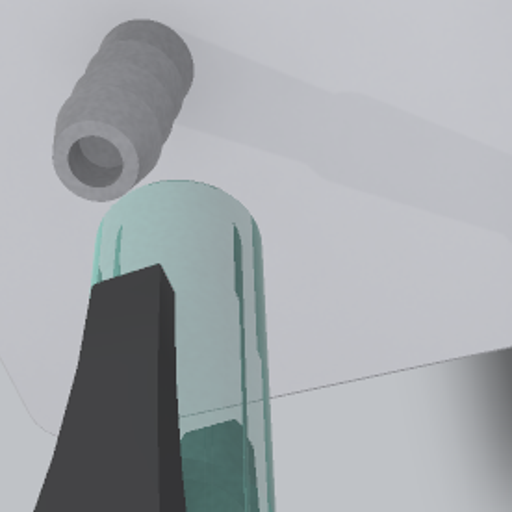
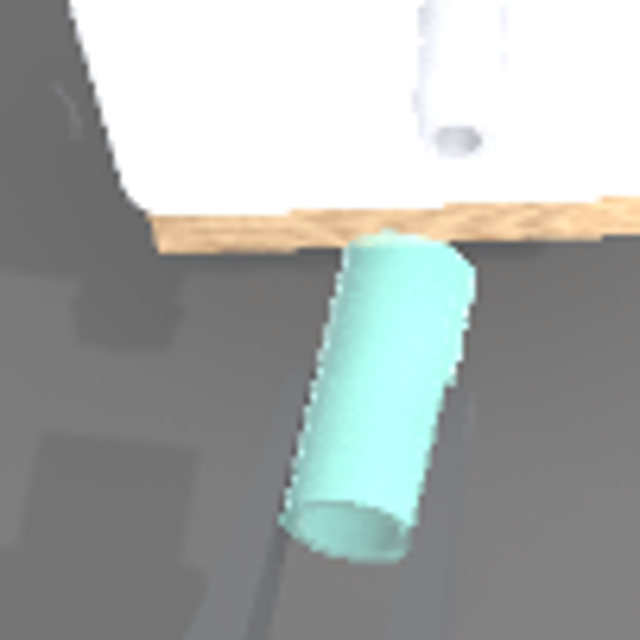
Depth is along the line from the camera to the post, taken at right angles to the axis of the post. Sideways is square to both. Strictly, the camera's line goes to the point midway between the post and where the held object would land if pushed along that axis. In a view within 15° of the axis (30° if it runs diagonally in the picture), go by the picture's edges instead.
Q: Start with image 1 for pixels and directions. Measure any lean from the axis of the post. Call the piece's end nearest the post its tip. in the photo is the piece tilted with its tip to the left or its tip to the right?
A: left
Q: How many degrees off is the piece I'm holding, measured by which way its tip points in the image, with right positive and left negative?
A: -11°
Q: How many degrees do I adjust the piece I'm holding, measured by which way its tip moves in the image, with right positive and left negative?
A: 11°
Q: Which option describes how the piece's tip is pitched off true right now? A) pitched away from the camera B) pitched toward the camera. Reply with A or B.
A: B
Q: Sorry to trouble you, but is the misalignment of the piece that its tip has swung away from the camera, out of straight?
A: No
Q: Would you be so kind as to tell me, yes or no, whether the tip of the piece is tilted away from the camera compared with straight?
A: No
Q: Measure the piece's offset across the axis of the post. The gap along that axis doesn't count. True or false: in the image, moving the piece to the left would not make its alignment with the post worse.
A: True
